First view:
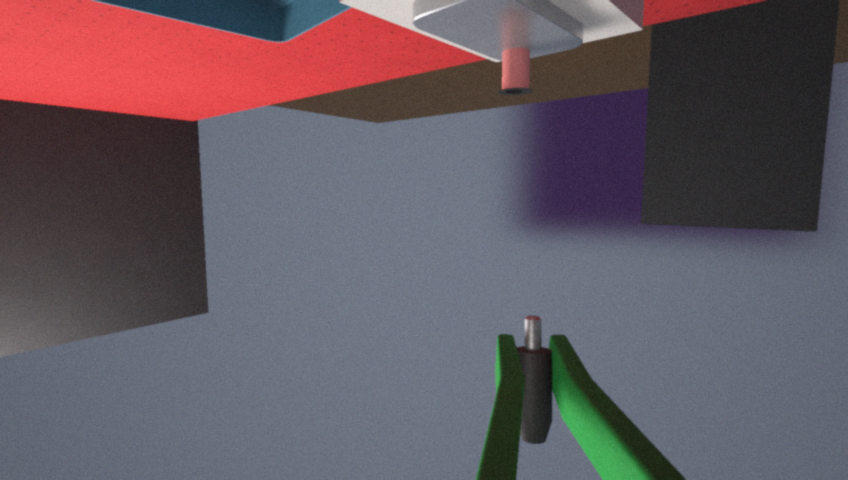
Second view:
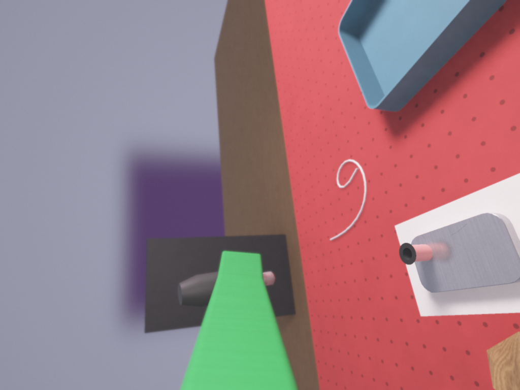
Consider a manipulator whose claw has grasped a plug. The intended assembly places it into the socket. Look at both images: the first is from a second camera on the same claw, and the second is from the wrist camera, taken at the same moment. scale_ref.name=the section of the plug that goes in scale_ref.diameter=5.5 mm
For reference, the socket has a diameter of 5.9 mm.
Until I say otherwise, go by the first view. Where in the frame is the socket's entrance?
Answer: [515, 91]

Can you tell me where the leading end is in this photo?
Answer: [533, 316]

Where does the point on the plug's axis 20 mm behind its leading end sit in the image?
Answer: [533, 377]

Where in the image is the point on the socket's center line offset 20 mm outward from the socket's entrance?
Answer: [514, 155]

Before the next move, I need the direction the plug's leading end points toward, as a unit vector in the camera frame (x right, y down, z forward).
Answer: [0.00, -1.00, 0.03]

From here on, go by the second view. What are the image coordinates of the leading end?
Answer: [272, 277]

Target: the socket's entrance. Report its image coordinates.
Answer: [407, 253]

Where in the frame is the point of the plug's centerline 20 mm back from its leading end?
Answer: [229, 285]

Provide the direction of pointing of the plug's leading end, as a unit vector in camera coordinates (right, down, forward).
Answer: [0.90, -0.03, 0.44]

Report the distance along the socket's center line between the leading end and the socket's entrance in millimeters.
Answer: 72.7 mm

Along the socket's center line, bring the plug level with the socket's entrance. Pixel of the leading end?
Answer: [404, 267]

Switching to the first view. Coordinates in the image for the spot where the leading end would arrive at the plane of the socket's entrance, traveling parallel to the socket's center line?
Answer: [539, 90]

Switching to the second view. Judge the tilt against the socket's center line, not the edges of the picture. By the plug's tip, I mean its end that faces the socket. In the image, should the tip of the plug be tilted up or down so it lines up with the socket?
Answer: down

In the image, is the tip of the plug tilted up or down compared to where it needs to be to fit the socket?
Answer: up

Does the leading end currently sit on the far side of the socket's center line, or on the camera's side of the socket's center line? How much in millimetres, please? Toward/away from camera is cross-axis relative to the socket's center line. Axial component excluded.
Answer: 3.4 mm to the far side

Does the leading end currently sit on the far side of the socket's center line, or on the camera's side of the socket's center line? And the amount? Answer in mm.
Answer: 3.4 mm to the far side

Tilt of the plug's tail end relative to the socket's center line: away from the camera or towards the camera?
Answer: towards

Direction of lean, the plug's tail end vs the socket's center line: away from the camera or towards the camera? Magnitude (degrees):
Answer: 7° towards

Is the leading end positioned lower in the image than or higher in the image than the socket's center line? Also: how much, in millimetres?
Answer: 6.5 mm lower

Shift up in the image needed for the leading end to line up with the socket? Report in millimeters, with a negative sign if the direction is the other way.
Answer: 6.5
